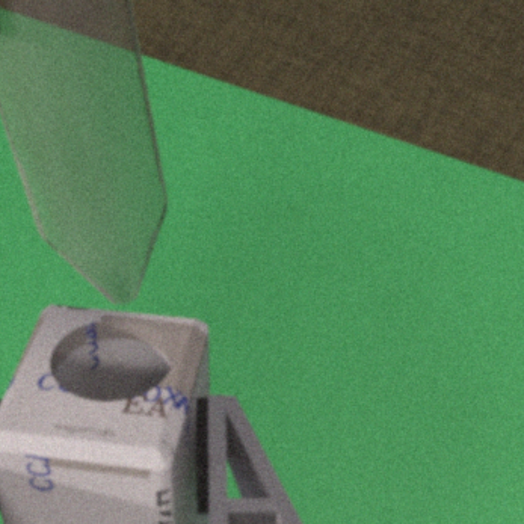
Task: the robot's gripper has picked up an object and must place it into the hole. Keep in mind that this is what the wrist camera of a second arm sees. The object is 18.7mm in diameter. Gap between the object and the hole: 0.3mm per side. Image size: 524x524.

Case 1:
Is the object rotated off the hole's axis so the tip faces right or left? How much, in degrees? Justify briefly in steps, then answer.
Tip at (123, 293)
30 mm back along its center line: (82, 131)
If it were straight, that would be at (106, 112)
The difference has a component of 26.2 px left
At about 7.67 px/mm, that's 26.2 / 7.67 = 3.4 mm
Its back end leans asin(3.4 / 30) = 7° that way, so its tip points right
Answer: Right, 7°

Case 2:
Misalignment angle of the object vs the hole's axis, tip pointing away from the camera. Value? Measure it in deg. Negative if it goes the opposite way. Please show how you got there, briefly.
If it were straight, the object would be seen about 52° from end-on
It's seen about 45° from end-on
Its back end leans 52 - 45 = 7° closer to the camera, so its tip points farther from the camera
Answer: 7

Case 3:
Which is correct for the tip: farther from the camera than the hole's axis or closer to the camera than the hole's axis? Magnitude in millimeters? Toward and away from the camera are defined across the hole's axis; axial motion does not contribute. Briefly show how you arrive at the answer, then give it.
Tip at (123, 293), hole at (111, 359)
Gap along the axis ≈ 10.3 mm
Pushed straight in, it lands at (127, 345)
Its miss has a component of 12.3 px farther from the camera
Scale that way ≈ 4.15 px/mm
Offset = 12.3 / 4.15 = 3.0 mm
Answer: Farther, 3.0 mm

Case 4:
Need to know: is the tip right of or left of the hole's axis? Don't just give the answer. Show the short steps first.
Tip at (123, 293), hole at (111, 359)
Gap along the axis ≈ 10.3 mm
Pushed straight in, it lands at (127, 345)
Its miss has a component of 17.7 px right
Scale that way ≈ 6.33 px/mm
Offset = 17.7 / 6.33 = 2.8 mm
Answer: Right

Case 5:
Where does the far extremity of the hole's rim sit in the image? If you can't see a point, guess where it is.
(107, 320)

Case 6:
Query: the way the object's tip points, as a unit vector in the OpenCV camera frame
[0.11, 0.58, 0.81]

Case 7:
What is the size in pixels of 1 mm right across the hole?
6.4
